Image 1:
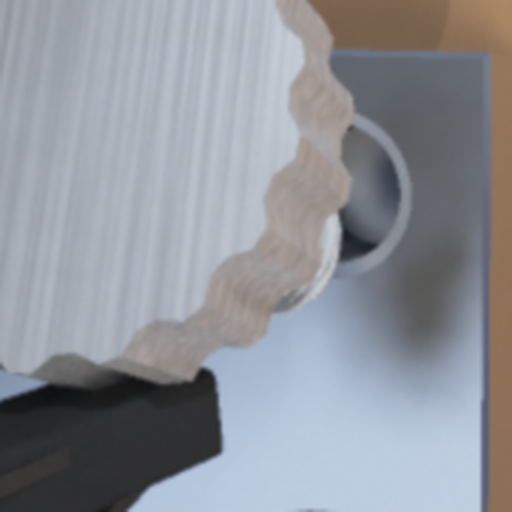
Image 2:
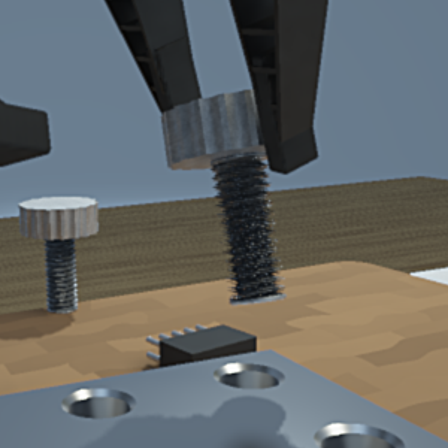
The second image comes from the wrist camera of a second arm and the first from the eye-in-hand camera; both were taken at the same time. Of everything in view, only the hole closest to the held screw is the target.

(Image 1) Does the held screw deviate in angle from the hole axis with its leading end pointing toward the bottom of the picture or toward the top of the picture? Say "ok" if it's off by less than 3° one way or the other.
Down
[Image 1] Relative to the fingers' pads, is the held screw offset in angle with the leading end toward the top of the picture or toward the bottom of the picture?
Down
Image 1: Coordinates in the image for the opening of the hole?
(328, 192)
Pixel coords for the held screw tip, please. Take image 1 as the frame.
(269, 241)
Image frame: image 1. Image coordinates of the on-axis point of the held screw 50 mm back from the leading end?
(124, 148)
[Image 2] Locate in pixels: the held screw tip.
(257, 301)
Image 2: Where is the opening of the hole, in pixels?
(248, 375)
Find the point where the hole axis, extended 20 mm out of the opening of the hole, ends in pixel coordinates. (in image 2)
(249, 321)
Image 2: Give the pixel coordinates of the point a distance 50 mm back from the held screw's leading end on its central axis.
(237, 156)
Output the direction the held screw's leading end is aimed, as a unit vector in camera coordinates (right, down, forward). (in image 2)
[0.13, 0.99, -0.03]
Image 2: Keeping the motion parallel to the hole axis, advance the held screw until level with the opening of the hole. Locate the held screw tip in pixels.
(256, 380)
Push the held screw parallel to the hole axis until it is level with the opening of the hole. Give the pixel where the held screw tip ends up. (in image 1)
(328, 225)
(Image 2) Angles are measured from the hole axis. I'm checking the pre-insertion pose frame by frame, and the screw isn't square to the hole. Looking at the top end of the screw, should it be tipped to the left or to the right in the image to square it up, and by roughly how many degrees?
To the right, about 9°
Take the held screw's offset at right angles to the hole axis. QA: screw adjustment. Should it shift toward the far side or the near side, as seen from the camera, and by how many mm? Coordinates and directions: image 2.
Far side, 4 mm
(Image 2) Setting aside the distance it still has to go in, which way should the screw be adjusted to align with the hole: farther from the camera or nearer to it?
Farther
